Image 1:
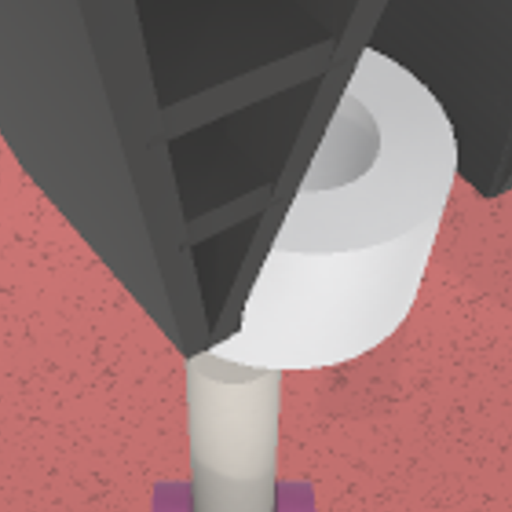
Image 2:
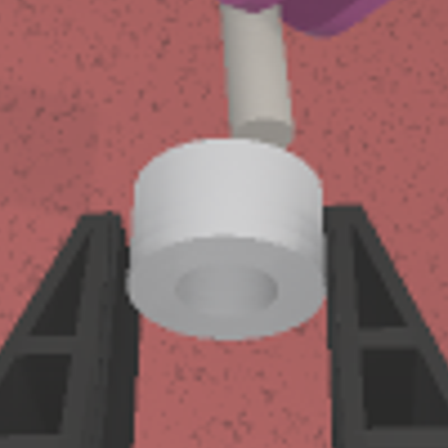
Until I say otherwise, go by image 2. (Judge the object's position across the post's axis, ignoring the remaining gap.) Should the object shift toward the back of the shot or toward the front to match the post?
Toward the front

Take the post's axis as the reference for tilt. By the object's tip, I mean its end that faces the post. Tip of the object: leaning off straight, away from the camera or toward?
Away

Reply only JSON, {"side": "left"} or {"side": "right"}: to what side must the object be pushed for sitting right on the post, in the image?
{"side": "right"}

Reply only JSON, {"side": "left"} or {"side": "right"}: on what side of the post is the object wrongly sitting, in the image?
{"side": "left"}

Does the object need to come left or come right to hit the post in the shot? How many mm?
Right, 4 mm

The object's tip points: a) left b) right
b
